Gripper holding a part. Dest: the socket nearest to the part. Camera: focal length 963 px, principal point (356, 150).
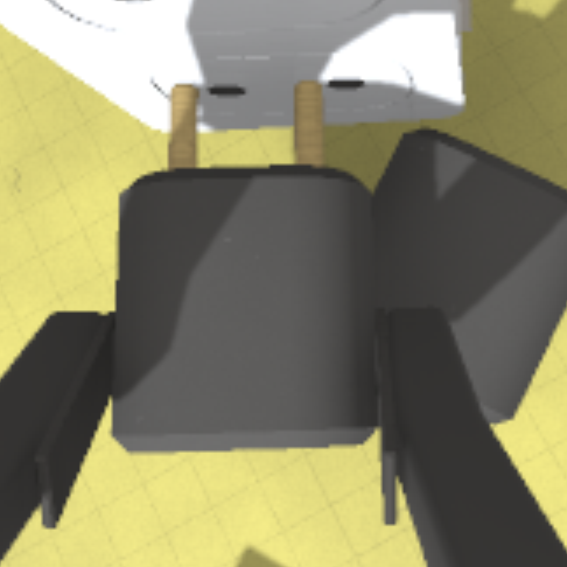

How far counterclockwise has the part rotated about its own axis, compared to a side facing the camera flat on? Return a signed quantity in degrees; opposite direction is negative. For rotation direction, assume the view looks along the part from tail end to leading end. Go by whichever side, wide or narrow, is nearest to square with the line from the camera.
+6
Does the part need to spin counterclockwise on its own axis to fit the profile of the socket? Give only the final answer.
yes
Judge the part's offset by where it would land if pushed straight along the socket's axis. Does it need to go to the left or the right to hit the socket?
right
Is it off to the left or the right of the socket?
left
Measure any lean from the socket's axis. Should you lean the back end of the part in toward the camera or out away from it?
away
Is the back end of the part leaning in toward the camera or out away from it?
toward
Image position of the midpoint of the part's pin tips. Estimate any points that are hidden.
(246, 85)
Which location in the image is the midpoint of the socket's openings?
(286, 87)
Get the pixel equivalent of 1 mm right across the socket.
6.4
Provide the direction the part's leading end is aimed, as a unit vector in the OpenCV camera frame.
[-0.03, -0.96, 0.27]
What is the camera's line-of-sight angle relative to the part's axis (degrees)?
71 degrees
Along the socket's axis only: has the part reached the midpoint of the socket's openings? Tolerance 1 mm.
yes
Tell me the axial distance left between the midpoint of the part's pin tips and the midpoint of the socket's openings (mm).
0.3 mm
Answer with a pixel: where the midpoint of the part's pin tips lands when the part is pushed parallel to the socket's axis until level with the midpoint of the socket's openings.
(246, 83)
